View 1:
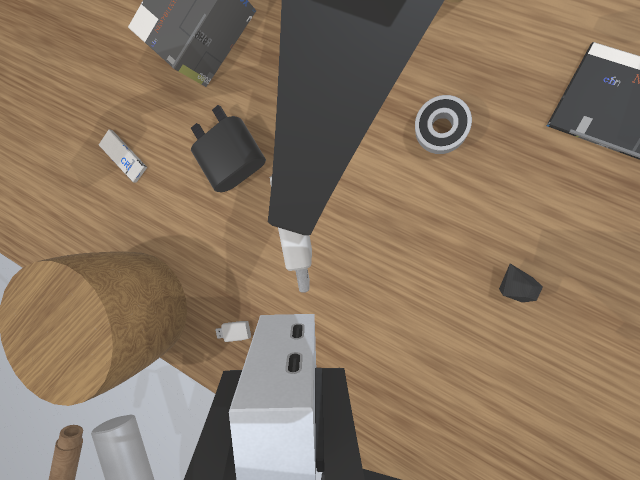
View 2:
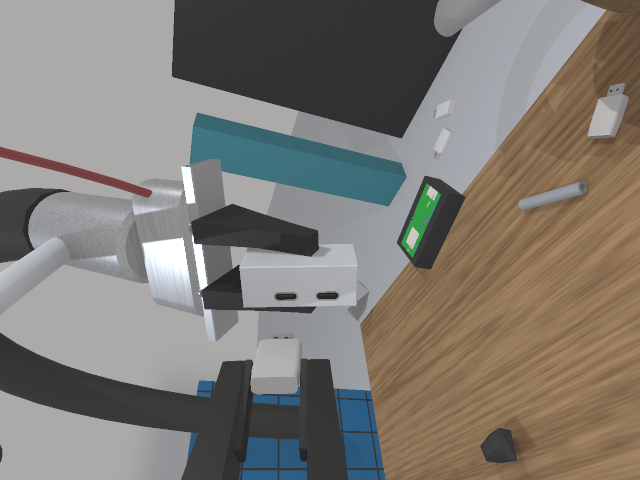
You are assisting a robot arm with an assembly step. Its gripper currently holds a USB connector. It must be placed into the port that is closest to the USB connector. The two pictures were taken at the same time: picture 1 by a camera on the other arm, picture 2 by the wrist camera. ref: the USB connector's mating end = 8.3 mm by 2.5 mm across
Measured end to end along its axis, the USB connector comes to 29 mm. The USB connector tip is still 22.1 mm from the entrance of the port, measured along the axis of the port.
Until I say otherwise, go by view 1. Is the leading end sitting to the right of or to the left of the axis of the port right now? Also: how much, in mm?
3.7 mm right

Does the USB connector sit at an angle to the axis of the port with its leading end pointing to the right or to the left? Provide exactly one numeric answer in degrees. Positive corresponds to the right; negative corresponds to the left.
+7.4

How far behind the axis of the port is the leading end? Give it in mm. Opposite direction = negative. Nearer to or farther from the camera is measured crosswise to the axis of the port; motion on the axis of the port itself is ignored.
-0.3

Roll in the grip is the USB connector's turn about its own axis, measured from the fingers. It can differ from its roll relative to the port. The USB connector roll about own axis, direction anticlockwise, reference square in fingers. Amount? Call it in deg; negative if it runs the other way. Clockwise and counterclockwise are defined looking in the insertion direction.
0.0

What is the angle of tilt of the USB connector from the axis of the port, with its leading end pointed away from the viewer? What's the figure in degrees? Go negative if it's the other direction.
-0.9
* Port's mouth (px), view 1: (294, 362)
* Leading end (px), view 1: (304, 286)
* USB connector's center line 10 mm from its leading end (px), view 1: (298, 249)
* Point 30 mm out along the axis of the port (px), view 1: (288, 257)
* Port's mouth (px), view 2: (285, 296)
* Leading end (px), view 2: (282, 336)
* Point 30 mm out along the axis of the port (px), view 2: (279, 341)
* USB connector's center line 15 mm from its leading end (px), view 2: (278, 359)
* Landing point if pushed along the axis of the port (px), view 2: (286, 304)
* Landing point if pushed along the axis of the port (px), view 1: (308, 362)
